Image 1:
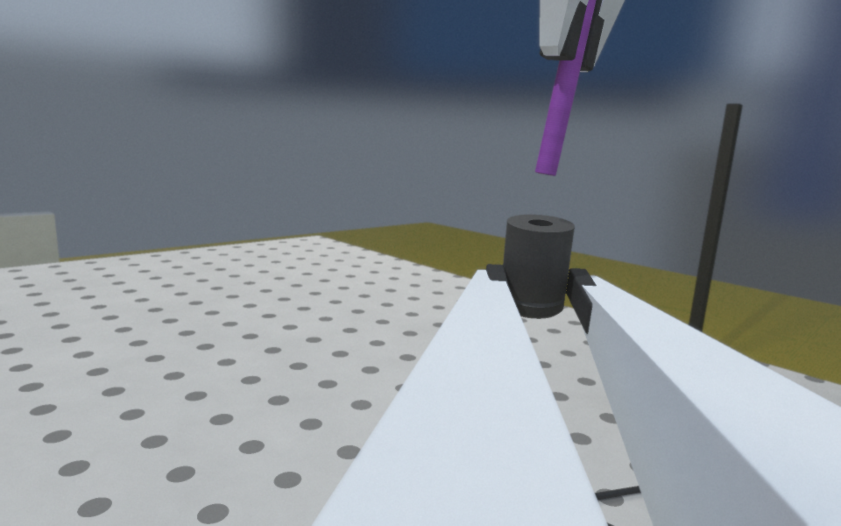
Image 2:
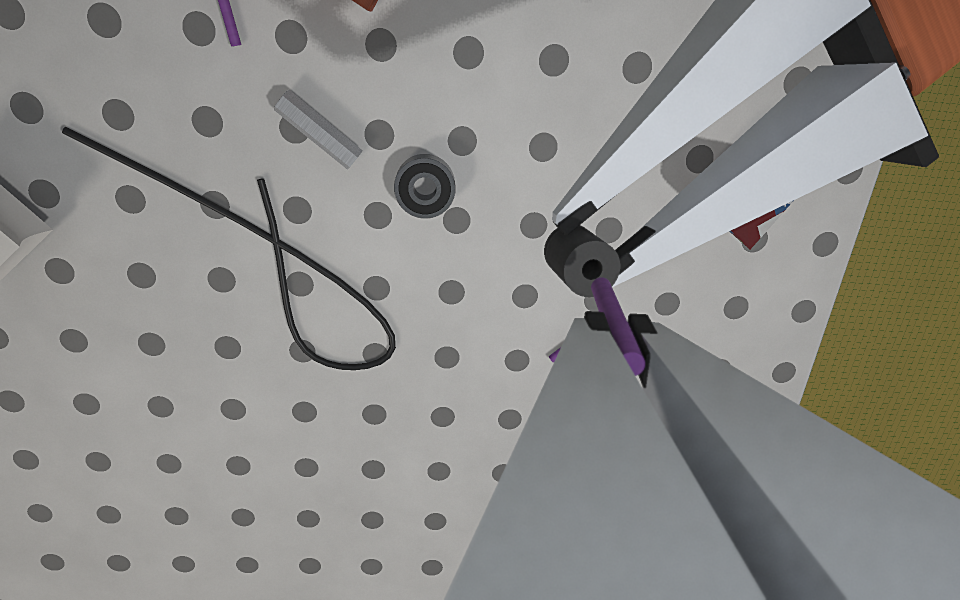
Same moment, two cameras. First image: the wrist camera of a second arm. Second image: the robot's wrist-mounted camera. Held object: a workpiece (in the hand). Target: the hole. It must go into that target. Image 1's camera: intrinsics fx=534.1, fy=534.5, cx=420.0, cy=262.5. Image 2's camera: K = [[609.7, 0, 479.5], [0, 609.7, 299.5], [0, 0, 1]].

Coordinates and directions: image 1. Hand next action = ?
Swing the workpiece's back end 6° left and 11° towards the camera, pivoting on its tip. Move the workpiece 2 mm towards the camera. Then push it straight in.
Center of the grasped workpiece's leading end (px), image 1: (545, 174)
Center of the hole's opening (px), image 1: (540, 222)
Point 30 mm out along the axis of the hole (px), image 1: (554, 102)
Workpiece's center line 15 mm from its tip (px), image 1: (558, 114)
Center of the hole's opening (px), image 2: (592, 269)
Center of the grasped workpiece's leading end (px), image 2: (600, 286)
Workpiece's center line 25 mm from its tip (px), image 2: (613, 319)
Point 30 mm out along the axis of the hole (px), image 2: (631, 304)
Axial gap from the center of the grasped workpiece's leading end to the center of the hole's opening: 12 mm
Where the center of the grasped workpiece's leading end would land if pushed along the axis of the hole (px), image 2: (586, 273)
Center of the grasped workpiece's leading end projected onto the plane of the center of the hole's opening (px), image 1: (540, 220)
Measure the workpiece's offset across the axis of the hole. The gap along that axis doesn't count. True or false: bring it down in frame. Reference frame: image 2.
False
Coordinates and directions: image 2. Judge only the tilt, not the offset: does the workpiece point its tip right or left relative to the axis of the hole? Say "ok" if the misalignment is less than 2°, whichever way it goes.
Right
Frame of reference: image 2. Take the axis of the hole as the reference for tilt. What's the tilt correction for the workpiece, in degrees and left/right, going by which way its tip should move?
13° left
